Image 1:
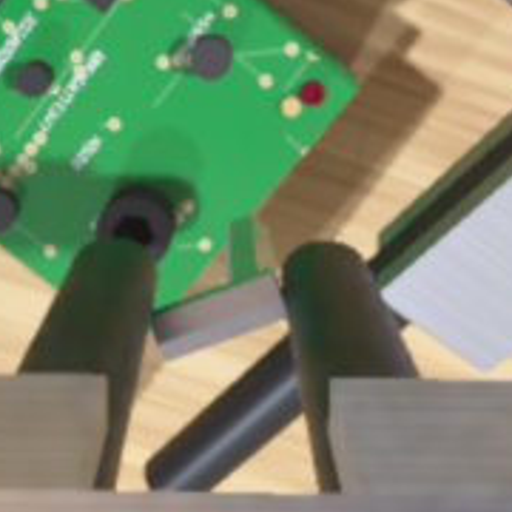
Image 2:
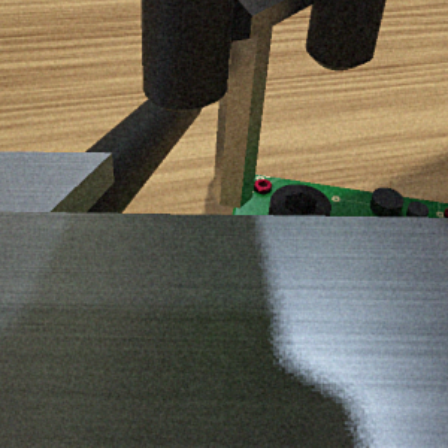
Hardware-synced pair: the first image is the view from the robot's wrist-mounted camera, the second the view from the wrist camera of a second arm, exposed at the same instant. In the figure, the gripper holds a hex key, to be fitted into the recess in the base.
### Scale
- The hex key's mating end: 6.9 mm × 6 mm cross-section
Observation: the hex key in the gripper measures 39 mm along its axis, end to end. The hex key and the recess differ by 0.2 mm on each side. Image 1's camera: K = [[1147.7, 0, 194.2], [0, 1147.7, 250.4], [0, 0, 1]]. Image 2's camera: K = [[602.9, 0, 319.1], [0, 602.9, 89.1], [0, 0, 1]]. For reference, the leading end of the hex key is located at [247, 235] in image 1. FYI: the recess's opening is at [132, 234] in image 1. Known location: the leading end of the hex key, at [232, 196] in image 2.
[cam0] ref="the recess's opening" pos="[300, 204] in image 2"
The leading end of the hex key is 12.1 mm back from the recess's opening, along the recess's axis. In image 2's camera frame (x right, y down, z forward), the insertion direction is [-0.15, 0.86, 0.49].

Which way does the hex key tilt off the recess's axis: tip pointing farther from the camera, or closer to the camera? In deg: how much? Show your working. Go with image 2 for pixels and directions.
Tip at [232, 196]
30 mm back along its center line: [246, 48]
If it were straight, that would be at [249, 41]
The difference has a component of 6.7 px closer to the camera
At about 3.03 px/mm, that's 6.7 / 3.03 = 2.2 mm
Its tail end leans asin(2.2 / 30) = 4° that way, so its tip points farther from the camera
Answer: Farther, 4 deg
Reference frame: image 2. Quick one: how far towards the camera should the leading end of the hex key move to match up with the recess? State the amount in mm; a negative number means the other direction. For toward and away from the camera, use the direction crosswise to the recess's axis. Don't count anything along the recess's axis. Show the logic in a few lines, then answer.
Image 2: tip at [232, 196], recess at [300, 204]
Image 1: tip at [247, 235], recess at [132, 234]
Let g be the gap along the axis, d the offset away from image 2's camera, and s the offset to the right in image 2
s ≈ -12.9 mm
In image 2 it looks -0.7 mm out along the axis: 0.76 g + 0.65 d + 0.04 s = -0.7
In image 1 it looks -6.9 mm out along the axis: 0.3 g + 0.93 d - 0.23 s = -6.9
Solving: g = 12.2 mm, d = -14.5 mm
Answer: -14.5
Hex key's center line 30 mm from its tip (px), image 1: [252, 288]
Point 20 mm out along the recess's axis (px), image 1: [116, 272]
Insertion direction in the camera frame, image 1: [0.07, -0.29, 0.95]
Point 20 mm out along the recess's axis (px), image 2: [315, 123]
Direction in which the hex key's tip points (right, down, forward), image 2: [-0.15, 0.82, 0.55]
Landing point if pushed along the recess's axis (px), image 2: [227, 247]
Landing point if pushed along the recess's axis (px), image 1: [249, 214]
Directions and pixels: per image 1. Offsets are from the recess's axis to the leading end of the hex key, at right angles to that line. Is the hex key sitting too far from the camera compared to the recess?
No
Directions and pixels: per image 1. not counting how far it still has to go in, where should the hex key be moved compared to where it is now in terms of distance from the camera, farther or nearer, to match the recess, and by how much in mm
farther, 8.6 mm
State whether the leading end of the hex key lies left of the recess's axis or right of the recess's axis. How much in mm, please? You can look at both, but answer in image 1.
Right, 17.5 mm
